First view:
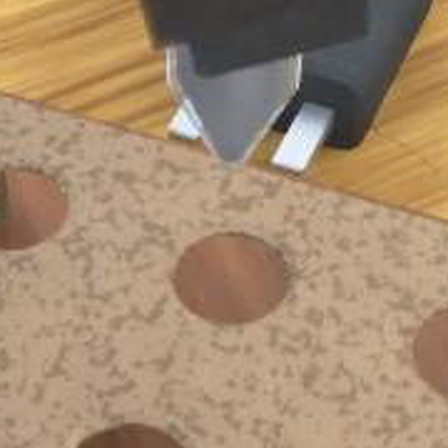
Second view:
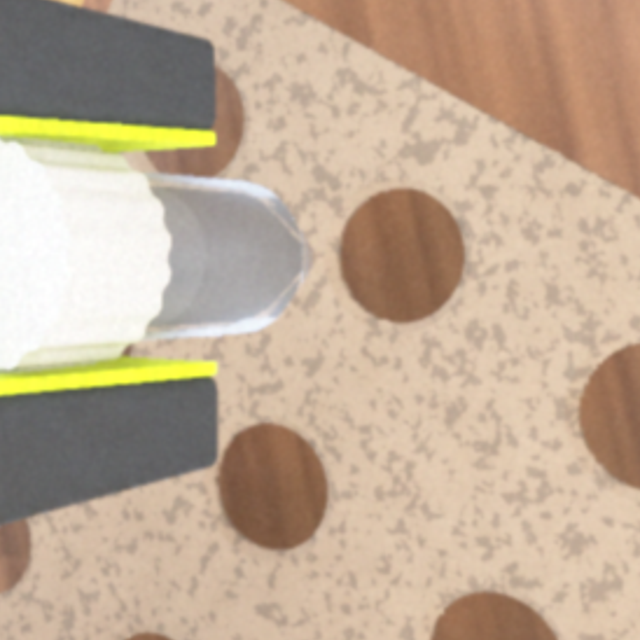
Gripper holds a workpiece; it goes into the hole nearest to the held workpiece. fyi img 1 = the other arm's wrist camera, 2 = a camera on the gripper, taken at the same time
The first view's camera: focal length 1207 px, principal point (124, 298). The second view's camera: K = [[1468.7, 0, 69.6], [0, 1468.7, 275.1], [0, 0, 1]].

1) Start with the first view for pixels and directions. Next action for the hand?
It's lined up and straight, so push it straight in.

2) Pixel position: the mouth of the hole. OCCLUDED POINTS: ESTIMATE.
(230, 273)

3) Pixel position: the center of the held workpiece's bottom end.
(231, 156)

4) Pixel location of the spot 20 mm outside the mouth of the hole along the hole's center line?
(233, 174)

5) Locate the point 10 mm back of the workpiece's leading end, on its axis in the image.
(232, 96)

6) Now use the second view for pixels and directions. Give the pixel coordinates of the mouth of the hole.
(396, 255)

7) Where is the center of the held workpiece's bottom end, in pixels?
(299, 258)

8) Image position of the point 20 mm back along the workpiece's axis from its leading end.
(201, 256)

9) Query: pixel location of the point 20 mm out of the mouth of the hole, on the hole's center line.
(318, 255)

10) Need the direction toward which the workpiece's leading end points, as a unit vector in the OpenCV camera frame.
[0.60, 0.00, 0.80]

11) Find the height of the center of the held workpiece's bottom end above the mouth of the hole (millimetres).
23.6

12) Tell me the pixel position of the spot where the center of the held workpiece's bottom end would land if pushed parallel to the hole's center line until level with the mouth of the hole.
(393, 257)

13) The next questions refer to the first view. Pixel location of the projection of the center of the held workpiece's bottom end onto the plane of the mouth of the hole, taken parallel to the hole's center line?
(228, 274)
